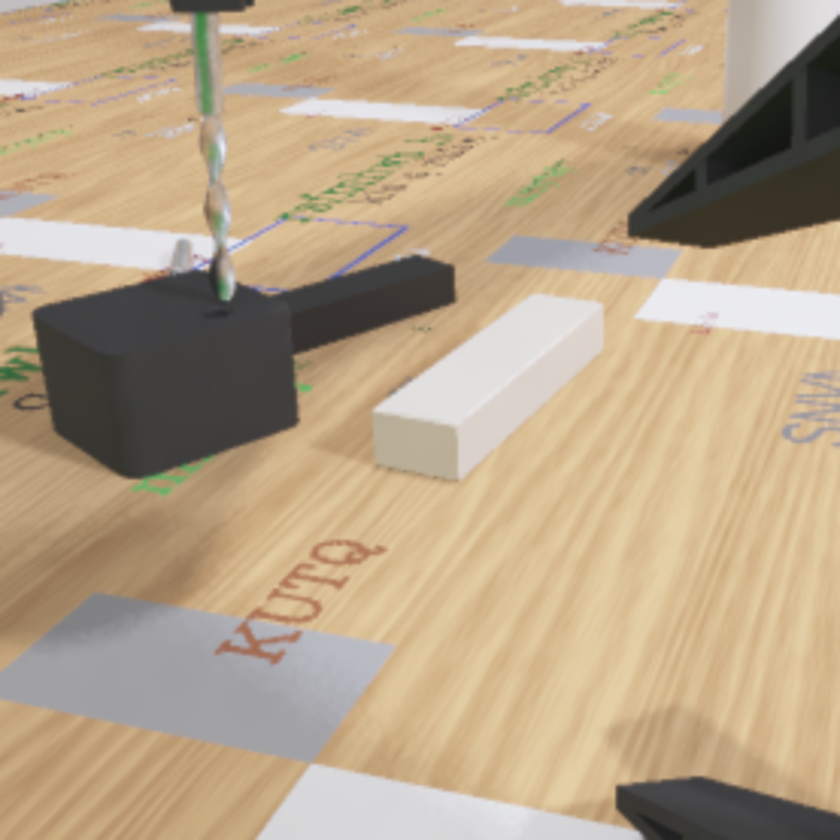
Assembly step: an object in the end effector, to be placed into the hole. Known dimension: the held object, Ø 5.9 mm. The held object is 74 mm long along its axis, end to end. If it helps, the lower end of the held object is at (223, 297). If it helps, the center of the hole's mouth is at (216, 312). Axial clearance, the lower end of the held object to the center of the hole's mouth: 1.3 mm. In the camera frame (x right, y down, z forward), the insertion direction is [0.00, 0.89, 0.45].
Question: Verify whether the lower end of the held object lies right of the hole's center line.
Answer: yes

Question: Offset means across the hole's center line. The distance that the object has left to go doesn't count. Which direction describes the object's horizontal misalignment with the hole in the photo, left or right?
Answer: Right

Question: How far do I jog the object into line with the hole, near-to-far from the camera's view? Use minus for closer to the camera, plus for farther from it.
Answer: -6.2 mm

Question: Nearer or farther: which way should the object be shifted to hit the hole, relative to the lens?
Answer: Nearer

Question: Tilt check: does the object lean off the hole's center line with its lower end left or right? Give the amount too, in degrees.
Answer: left, 3°

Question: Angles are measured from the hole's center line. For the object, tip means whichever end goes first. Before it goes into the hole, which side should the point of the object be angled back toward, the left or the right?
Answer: It should be angled back toward the right.
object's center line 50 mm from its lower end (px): (208, 68)
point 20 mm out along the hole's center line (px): (205, 224)
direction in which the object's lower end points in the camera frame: [-0.06, 0.89, 0.45]
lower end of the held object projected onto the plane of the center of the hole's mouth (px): (223, 302)
